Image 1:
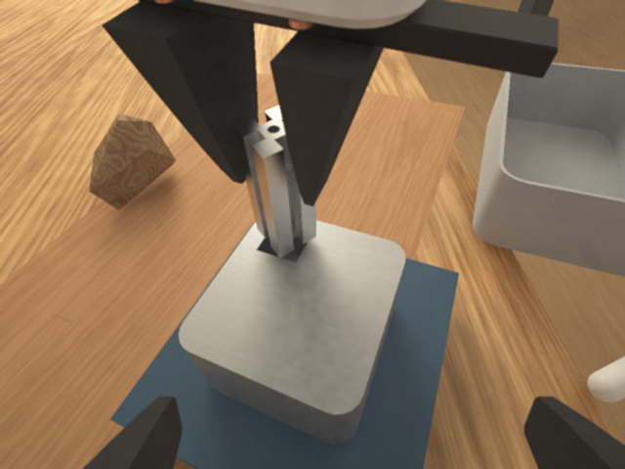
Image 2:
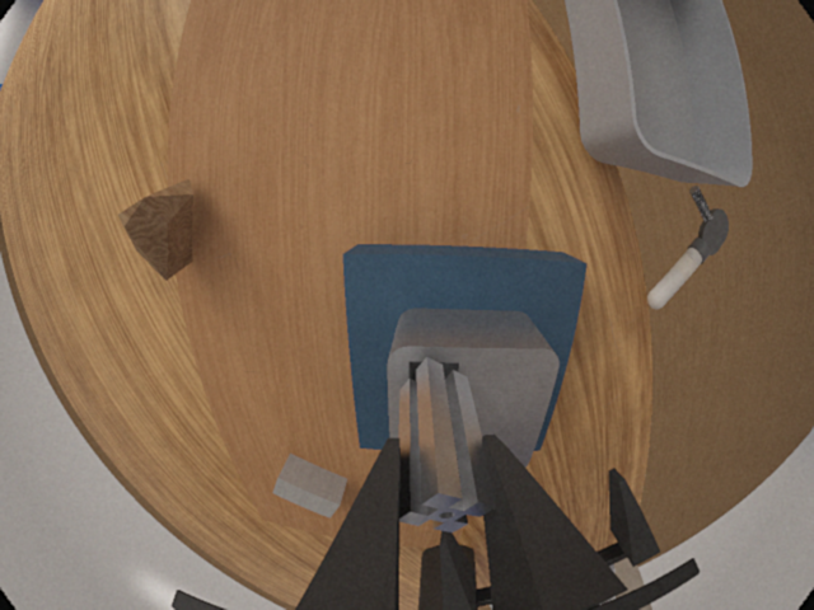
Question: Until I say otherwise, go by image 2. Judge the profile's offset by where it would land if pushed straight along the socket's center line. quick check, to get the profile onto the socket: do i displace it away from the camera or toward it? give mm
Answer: away from the camera, 2 mm
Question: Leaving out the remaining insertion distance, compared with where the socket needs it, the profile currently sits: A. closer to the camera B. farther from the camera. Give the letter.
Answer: A
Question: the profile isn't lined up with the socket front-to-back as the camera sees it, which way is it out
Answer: forward, toward the camera
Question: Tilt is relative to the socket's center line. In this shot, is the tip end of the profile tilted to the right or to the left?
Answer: It's tilted to the left.
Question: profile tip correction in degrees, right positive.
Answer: 4
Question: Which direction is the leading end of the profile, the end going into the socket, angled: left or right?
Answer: left
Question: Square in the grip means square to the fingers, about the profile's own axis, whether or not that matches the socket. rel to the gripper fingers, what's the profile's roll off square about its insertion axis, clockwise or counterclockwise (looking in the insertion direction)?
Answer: clockwise
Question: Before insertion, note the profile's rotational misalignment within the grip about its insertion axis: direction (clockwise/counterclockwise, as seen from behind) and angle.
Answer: Clockwise, 32°
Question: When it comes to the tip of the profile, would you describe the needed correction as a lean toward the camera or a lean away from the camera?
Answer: Away
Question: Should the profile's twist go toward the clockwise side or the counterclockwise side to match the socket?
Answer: counterclockwise
